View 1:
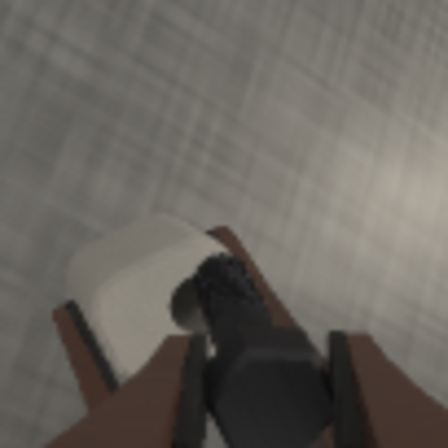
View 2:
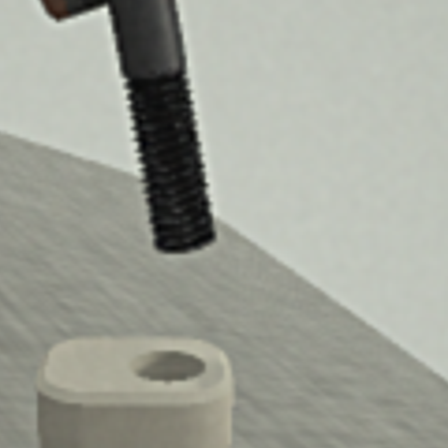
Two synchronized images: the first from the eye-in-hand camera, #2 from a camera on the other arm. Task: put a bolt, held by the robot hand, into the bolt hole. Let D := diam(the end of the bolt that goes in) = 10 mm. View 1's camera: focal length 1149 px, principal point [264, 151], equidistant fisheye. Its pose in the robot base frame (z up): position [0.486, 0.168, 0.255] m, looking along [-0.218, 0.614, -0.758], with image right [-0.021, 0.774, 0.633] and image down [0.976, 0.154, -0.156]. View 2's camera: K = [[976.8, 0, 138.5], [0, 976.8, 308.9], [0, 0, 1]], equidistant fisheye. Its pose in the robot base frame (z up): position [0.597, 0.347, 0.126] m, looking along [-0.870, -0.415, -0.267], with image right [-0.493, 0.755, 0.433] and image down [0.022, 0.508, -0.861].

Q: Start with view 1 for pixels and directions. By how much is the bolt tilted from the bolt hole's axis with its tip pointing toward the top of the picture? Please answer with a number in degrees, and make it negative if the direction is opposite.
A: +6

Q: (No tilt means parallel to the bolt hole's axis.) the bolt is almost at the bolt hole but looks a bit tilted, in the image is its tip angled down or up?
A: its tip is angled up.

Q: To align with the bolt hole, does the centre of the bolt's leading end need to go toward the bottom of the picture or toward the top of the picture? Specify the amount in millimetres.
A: down, 8.2 mm

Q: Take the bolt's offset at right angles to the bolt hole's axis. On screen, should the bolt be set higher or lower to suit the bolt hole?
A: lower

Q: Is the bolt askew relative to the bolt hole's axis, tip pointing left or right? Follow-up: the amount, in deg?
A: right, 9 deg
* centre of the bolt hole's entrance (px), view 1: [199, 304]
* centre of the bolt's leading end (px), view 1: [221, 279]
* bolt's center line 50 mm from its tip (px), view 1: [268, 393]
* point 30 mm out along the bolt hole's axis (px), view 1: [247, 343]
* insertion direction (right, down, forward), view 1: [-0.31, -0.08, 0.95]
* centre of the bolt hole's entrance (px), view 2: [167, 365]
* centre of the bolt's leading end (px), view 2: [185, 243]
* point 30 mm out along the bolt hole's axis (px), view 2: [169, 168]
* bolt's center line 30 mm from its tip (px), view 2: [150, 48]
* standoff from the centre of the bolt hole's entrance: 16.8 mm
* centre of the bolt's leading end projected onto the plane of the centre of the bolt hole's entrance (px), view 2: [183, 345]
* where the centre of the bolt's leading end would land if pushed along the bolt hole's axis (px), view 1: [196, 262]

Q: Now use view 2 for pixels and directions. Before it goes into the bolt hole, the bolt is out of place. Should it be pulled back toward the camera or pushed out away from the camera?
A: Pulled back

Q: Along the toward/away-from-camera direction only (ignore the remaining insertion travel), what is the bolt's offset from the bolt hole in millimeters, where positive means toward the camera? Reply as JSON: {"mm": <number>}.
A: {"mm": -7.9}

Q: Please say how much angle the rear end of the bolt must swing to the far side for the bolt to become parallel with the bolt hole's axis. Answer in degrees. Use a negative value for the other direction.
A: +3

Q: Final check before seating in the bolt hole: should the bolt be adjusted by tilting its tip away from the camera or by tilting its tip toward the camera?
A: It should be adjusted by tilting its tip 3° toward the camera.
